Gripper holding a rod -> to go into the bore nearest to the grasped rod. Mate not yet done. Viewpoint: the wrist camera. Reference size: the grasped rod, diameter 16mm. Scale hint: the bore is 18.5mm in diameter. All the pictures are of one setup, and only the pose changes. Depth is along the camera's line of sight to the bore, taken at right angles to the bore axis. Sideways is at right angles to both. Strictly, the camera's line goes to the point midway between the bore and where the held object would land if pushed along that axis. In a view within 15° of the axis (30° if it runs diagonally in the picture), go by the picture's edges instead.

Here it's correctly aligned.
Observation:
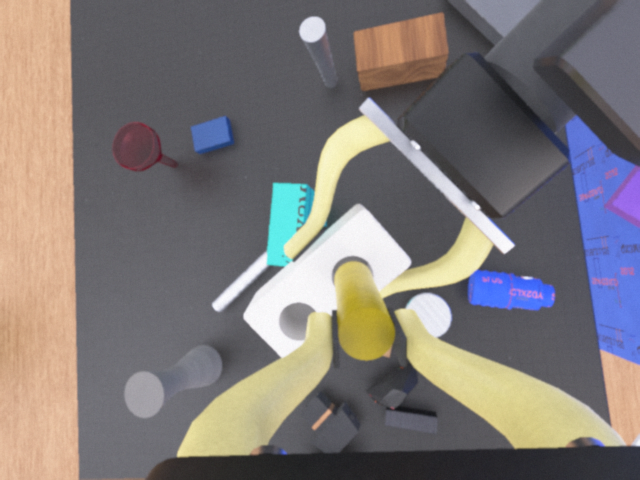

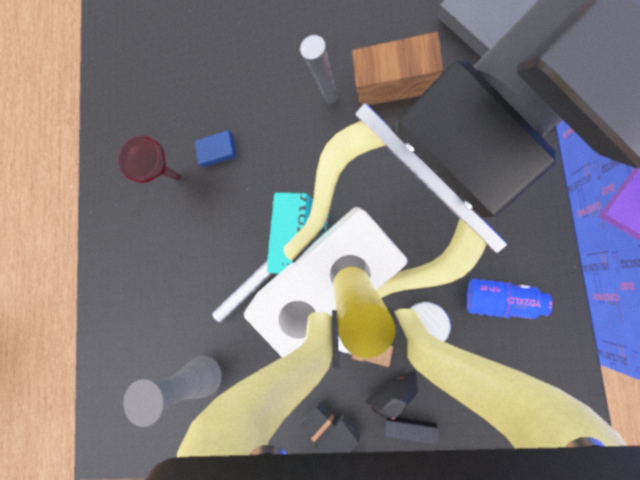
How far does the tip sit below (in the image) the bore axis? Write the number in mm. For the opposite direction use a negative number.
+2.3
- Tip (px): (351, 285)
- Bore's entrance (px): (350, 274)
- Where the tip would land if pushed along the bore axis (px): (350, 279)

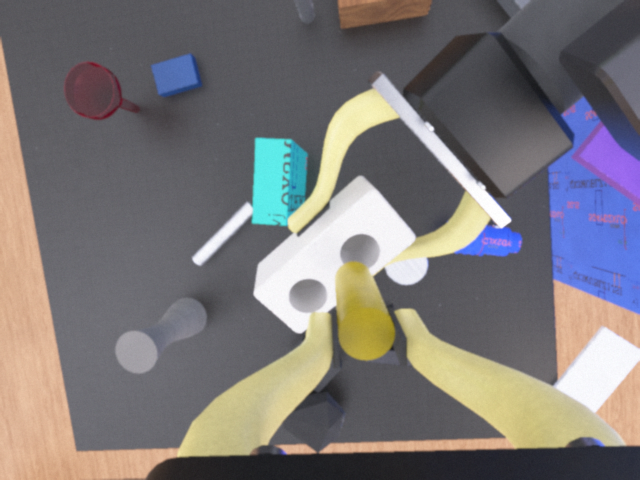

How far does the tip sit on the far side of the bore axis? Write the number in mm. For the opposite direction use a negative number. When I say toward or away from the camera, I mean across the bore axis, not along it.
+3.7
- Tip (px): (353, 279)
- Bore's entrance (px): (360, 252)
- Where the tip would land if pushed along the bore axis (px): (348, 266)

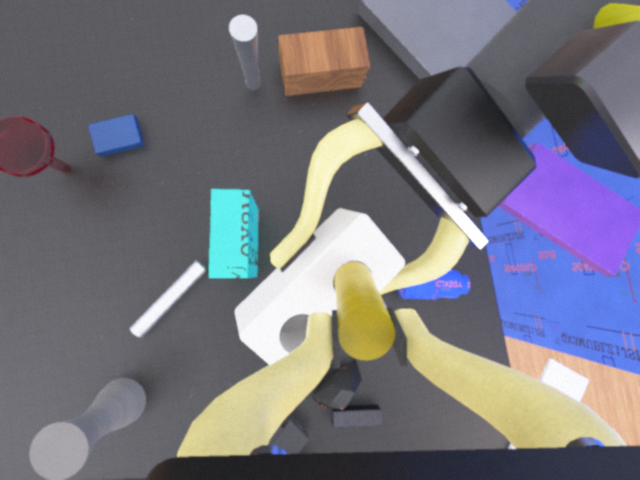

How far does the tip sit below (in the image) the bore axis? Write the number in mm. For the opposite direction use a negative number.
-1.6
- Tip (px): (353, 279)
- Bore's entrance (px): (353, 281)
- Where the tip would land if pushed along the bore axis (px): (350, 277)

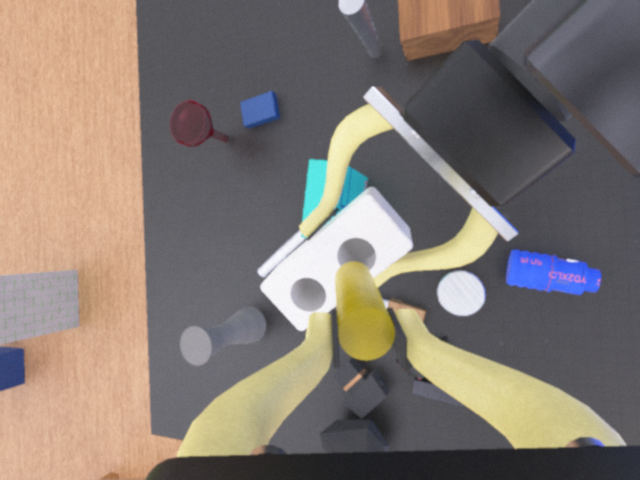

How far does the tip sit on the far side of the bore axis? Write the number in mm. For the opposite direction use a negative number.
+3.7
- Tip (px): (353, 279)
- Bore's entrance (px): (356, 256)
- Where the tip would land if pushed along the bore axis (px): (357, 264)

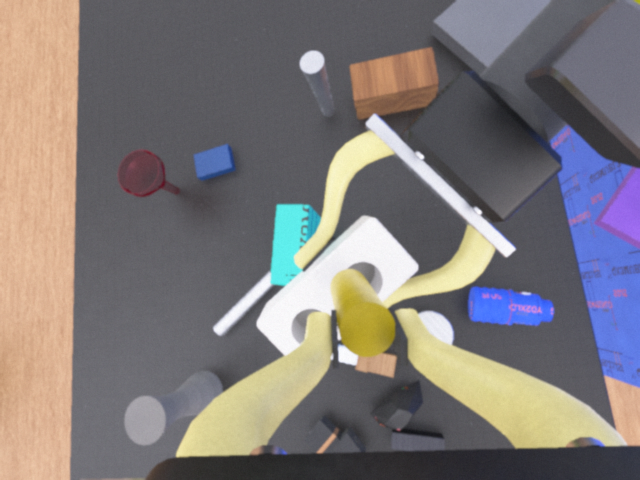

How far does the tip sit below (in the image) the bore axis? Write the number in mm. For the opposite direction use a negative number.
+0.2
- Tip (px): (348, 287)
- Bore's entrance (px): (362, 281)
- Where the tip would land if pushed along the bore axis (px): (346, 282)

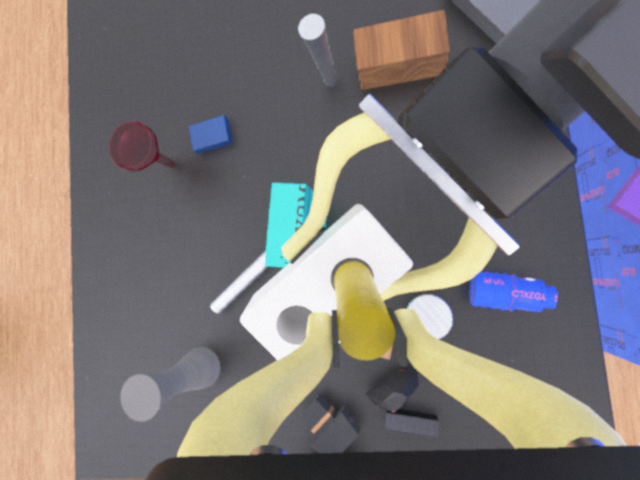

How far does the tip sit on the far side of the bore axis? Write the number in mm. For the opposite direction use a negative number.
+0.5
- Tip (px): (353, 279)
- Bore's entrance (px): (352, 278)
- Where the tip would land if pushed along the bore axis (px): (353, 279)

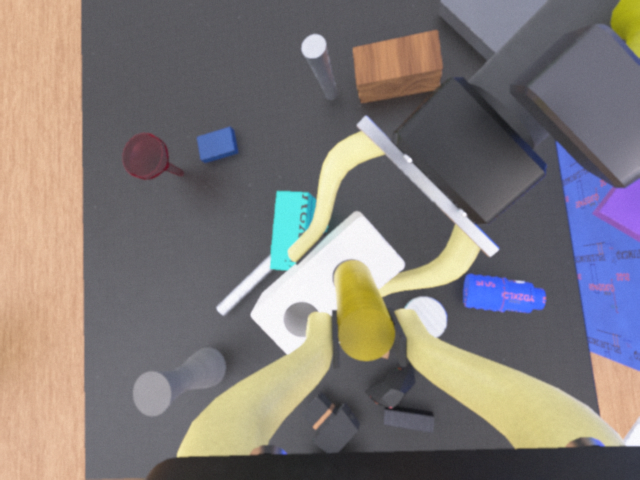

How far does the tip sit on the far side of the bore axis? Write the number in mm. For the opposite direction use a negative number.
-5.0
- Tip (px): (353, 278)
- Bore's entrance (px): (351, 277)
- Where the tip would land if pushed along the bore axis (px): (350, 267)
